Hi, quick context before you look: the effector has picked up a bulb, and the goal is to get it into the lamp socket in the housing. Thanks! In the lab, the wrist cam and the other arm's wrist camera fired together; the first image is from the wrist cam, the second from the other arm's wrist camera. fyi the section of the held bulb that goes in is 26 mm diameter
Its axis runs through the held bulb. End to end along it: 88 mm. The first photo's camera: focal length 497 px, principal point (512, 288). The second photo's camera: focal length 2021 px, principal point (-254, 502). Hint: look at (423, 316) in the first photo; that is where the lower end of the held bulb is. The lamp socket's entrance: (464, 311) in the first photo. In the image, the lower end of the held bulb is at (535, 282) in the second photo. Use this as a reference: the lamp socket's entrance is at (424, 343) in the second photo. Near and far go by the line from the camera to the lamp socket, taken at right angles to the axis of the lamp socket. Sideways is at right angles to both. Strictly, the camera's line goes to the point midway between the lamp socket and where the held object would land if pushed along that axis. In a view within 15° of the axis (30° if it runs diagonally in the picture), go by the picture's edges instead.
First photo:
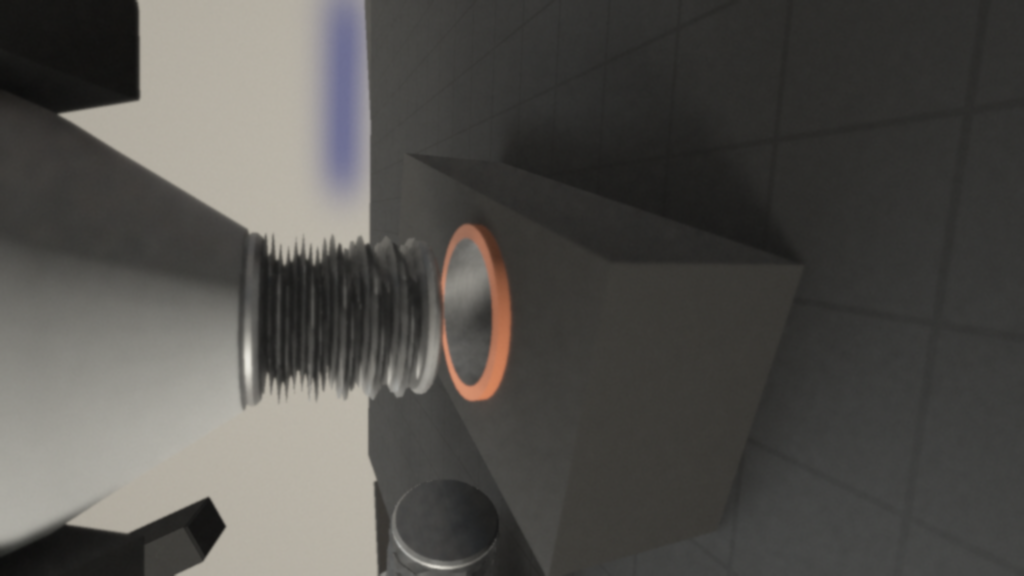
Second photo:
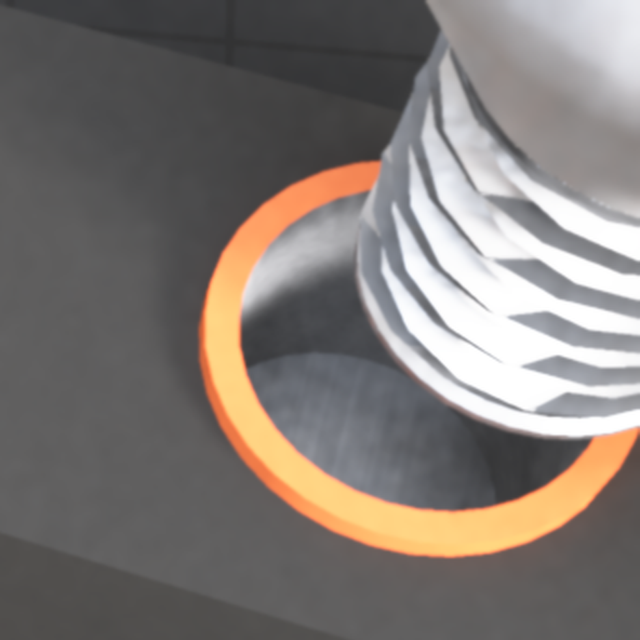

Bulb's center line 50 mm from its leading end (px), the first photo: (29, 321)

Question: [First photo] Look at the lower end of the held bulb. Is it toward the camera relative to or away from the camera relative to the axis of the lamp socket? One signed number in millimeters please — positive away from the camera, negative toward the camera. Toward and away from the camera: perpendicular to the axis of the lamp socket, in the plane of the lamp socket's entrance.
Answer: -5

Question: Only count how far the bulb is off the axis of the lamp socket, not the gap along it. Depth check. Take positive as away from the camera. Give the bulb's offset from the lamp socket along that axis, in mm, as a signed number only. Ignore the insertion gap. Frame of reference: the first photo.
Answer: -5
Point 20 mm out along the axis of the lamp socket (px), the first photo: (350, 315)
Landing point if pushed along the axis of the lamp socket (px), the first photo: (474, 314)

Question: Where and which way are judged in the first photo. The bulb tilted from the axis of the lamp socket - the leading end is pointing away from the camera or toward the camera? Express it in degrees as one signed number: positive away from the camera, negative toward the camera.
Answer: -0.2
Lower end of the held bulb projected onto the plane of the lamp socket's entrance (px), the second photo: (494, 345)

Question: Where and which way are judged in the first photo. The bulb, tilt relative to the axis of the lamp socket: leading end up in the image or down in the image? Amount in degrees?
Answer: Down, 1.3 degrees
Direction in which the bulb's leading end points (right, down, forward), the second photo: [0.02, 0.43, 0.90]
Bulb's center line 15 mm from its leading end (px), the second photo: (616, 154)
